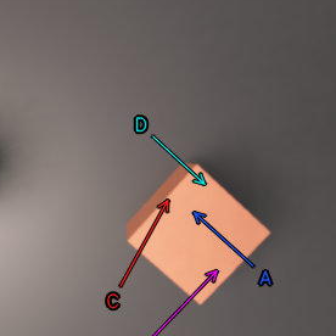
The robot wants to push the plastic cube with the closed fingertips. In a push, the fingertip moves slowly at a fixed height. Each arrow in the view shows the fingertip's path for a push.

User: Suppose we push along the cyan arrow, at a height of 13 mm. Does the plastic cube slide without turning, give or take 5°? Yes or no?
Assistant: No
